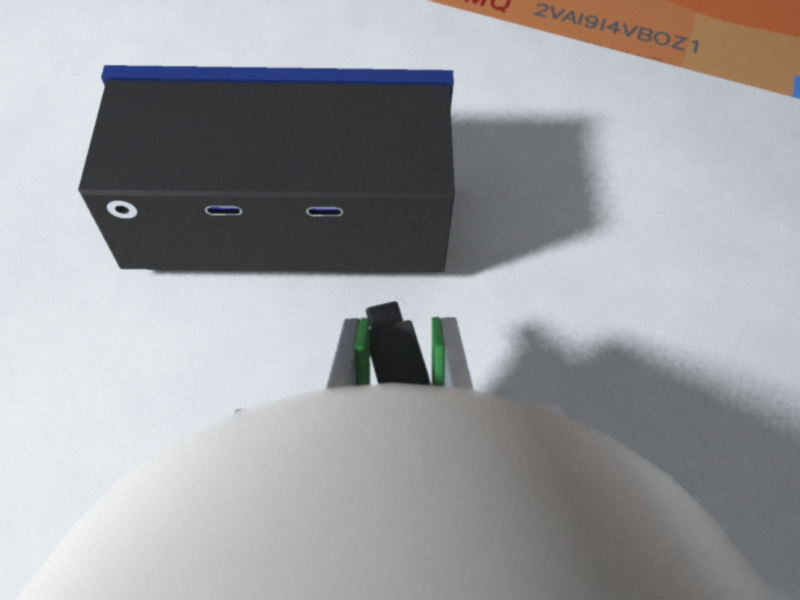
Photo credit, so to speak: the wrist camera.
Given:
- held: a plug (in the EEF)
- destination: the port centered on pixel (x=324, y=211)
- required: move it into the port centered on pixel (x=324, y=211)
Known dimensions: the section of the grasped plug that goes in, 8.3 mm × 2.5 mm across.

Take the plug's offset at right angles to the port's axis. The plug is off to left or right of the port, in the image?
Right

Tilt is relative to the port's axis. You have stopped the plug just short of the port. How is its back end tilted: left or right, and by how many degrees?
Right, 15°

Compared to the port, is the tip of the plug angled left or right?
Left.

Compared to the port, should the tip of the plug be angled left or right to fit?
Right.
